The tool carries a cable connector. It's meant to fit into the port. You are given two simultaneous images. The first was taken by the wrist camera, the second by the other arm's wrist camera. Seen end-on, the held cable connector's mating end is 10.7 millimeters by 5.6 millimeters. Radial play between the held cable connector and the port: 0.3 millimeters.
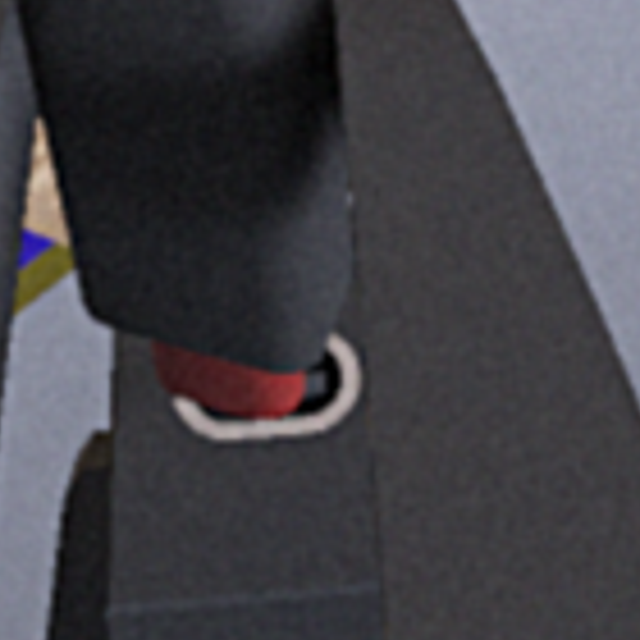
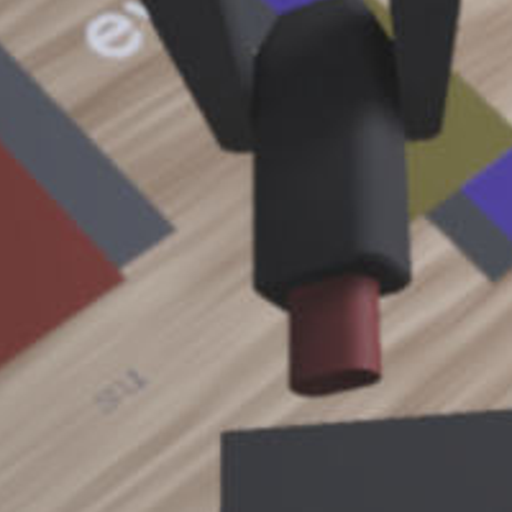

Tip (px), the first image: (230,375)
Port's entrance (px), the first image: (266,381)
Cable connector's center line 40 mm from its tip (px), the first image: (179,12)
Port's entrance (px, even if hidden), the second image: (362,468)
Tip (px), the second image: (335,384)
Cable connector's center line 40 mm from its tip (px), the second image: (327,75)
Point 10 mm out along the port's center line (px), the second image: (359,382)
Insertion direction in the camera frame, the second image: [0.07, 0.92, -0.38]
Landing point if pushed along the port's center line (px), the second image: (337,459)
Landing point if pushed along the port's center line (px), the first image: (238,435)
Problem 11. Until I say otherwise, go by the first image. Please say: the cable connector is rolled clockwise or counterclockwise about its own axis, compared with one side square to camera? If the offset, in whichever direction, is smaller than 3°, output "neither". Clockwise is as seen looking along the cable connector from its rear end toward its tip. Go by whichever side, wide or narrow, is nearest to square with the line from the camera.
Clockwise
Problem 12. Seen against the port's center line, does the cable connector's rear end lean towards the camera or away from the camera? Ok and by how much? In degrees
0°
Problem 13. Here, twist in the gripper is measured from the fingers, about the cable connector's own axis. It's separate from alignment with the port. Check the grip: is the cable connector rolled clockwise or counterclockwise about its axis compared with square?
Clockwise
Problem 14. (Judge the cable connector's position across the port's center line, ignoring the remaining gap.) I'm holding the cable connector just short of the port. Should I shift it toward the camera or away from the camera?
I should shift it away from the camera.
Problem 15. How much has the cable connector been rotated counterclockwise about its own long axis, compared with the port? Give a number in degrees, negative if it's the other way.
-22
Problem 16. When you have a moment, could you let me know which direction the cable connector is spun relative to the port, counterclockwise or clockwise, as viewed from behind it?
Clockwise
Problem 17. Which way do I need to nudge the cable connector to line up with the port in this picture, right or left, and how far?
Right, 3 mm
